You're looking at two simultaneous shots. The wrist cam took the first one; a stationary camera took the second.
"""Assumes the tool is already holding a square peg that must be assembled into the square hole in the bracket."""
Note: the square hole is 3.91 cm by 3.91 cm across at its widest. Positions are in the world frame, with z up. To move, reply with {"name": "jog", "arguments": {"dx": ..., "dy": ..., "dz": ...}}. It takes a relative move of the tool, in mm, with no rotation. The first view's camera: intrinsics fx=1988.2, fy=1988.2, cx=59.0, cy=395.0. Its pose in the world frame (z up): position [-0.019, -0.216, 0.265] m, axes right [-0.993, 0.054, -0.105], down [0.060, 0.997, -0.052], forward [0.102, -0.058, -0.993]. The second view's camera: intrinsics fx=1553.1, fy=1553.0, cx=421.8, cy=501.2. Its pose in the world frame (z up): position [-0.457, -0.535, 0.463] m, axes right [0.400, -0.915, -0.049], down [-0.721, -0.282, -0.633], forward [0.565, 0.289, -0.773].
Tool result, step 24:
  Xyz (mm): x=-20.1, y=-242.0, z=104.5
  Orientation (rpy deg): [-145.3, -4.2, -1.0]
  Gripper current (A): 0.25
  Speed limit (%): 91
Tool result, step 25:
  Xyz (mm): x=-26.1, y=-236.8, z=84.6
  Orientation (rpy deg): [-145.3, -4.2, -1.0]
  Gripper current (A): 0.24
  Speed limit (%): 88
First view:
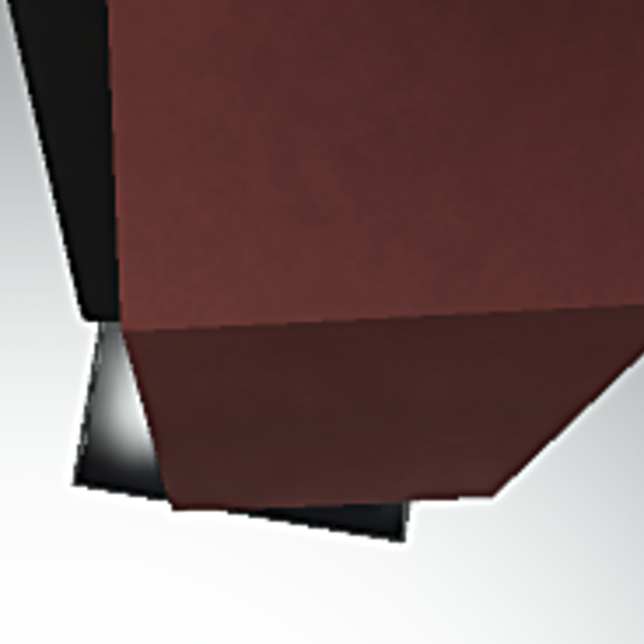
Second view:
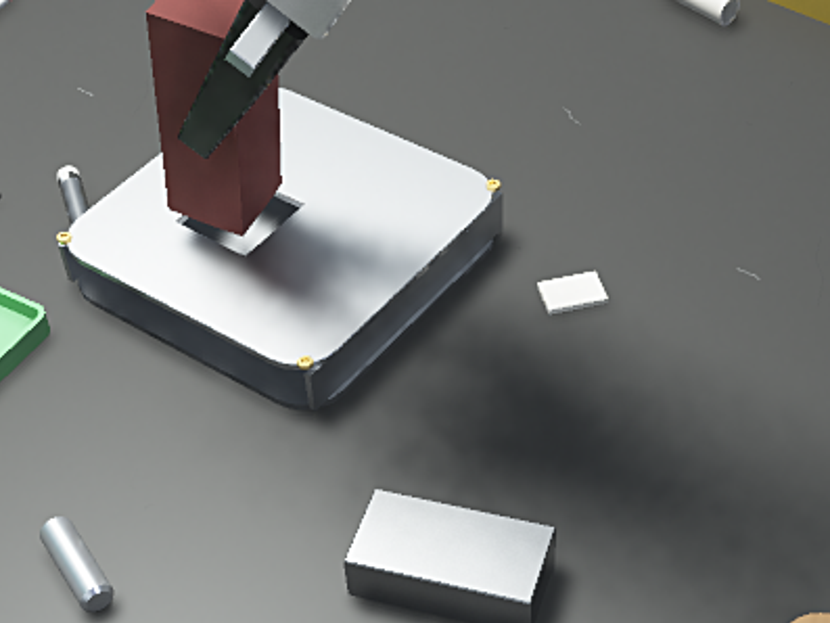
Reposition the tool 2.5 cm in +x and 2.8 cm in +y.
{"name": "jog", "arguments": {"dx": 25.0, "dy": 28.0, "dz": 0.0}}
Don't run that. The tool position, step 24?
x=-20.1, y=-242.0, z=104.5
